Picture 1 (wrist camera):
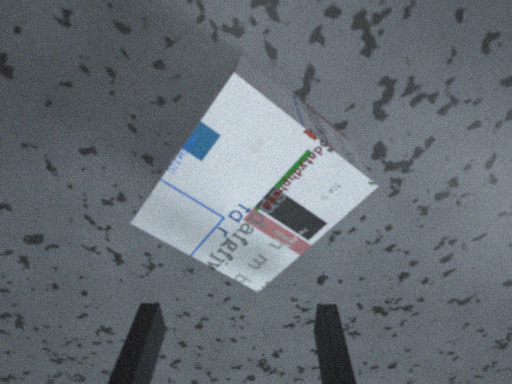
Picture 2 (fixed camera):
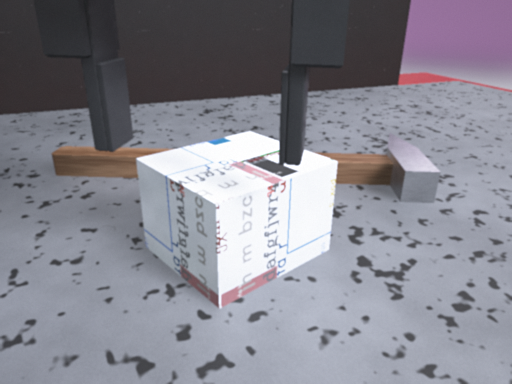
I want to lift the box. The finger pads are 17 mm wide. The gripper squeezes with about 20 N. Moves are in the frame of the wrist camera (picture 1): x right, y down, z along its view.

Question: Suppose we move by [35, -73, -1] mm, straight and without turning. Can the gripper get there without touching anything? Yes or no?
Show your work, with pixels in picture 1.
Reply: Path of the gripper's tip: [238, 316] to [326, 134]
Height above the table: 68 mm to 30 mm
After 39 mm, a finger hits the box at [202, 244].
Answer: No
